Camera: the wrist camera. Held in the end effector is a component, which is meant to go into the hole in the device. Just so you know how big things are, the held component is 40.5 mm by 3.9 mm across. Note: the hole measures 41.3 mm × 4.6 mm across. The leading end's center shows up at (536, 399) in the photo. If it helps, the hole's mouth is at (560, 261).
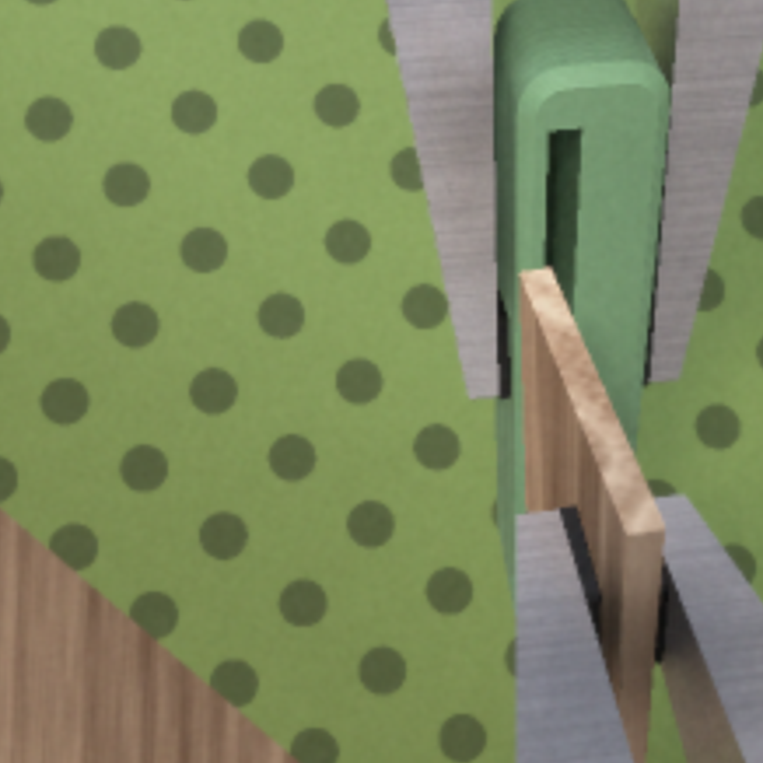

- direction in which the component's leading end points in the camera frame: [-0.18, -0.69, 0.70]
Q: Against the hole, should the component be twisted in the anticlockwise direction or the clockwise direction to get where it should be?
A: clockwise
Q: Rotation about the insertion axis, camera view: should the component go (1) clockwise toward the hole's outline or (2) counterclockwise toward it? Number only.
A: 1
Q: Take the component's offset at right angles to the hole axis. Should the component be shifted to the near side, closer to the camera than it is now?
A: Yes
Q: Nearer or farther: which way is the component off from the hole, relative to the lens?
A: Farther
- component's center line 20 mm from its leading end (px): (575, 500)
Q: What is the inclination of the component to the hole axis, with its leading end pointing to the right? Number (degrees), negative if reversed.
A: -4
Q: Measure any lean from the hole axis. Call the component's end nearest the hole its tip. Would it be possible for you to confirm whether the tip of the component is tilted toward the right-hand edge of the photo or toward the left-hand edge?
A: It is tilted toward the left-hand edge.
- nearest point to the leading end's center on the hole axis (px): (593, 371)
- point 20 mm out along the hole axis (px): (585, 343)
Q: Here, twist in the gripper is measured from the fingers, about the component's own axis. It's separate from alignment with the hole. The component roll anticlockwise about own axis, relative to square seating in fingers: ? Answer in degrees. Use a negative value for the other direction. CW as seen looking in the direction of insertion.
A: 0
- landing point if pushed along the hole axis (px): (509, 288)
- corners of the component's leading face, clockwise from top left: (518, 271), (550, 266), (551, 505), (525, 510)
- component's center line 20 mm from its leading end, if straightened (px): (562, 502)
